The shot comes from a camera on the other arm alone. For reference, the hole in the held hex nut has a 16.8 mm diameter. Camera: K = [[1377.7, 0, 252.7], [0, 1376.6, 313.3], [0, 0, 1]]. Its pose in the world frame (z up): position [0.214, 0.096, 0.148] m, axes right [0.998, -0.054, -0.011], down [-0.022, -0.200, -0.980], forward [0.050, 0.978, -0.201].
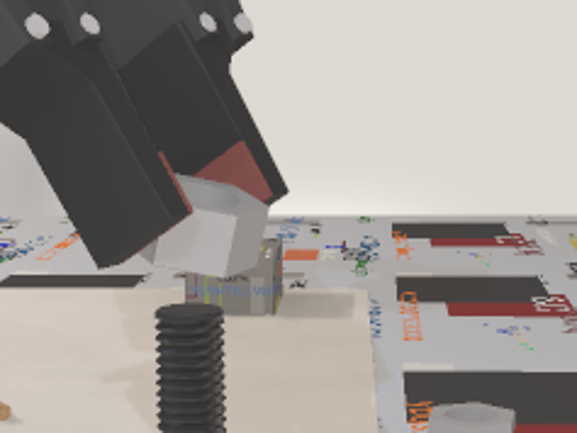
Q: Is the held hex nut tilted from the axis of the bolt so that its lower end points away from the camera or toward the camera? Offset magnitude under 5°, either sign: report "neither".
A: away
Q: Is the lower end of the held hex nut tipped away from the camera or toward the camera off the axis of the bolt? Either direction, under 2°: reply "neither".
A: away
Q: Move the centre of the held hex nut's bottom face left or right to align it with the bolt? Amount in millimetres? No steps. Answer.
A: 0 mm
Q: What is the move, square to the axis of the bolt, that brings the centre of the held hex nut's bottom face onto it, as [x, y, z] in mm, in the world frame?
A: [-0.1, 9.7, 0.0]
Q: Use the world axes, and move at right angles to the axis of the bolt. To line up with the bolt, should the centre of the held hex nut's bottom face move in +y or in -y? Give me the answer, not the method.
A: +y
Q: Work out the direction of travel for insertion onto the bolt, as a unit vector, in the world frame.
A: [0.00, 0.00, -1.00]
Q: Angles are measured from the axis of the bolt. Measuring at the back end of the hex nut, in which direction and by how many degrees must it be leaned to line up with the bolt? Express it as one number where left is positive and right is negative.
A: +12°
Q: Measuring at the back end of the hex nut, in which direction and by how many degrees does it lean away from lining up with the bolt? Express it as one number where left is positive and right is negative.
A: -12°
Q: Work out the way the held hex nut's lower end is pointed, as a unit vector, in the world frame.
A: [-0.21, 0.14, -0.97]
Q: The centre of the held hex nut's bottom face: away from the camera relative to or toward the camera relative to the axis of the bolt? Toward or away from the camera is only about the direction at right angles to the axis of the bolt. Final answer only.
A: toward
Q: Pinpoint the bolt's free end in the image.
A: [189, 309]
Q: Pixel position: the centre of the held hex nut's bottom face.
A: [188, 254]
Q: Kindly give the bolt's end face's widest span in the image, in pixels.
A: 65 px
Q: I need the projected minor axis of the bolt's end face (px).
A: 13 px
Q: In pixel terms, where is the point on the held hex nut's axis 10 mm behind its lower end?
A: [197, 209]
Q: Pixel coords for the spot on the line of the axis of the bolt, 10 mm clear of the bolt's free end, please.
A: [188, 265]
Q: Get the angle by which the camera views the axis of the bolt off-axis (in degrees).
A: 79°
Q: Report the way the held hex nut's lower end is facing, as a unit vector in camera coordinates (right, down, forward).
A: [-0.21, 0.92, 0.32]
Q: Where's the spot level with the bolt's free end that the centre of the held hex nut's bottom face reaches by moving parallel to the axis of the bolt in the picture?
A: [190, 318]
